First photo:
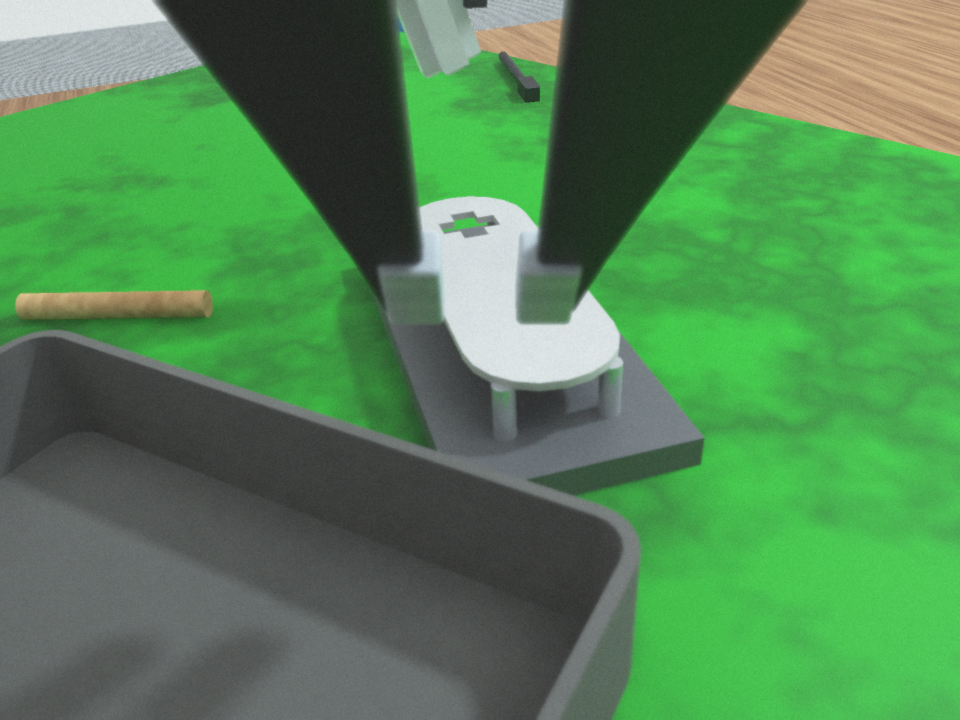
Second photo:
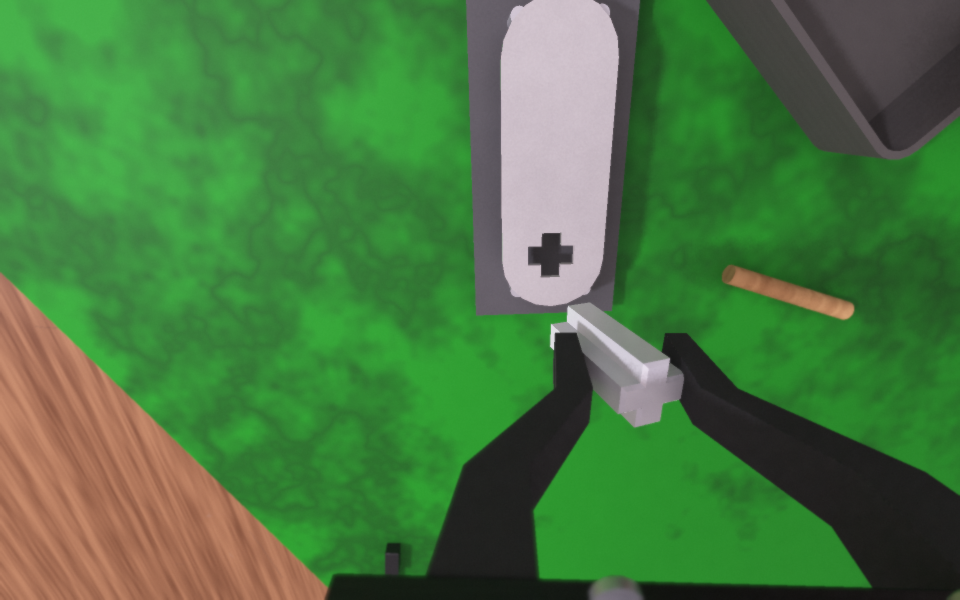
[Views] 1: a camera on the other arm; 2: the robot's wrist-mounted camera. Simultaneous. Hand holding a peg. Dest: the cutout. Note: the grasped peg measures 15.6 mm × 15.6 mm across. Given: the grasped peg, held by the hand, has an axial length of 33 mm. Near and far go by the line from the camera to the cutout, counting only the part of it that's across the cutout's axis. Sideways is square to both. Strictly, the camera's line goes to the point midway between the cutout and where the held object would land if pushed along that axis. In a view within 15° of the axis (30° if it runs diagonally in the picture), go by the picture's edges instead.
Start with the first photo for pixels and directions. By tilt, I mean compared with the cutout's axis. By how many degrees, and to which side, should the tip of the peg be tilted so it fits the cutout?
16.5° to the left

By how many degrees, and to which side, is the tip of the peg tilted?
16.5° to the right

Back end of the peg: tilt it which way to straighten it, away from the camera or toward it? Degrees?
Away from the camera, 4.0°

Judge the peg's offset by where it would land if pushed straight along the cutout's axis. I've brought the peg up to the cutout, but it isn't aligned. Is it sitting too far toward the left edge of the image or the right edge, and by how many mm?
The left edge, 2.0 mm

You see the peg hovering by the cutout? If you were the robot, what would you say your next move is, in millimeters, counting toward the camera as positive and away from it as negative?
+7.9 mm

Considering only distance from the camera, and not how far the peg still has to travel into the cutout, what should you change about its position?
Move it closer to the camera

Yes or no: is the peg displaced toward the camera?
No
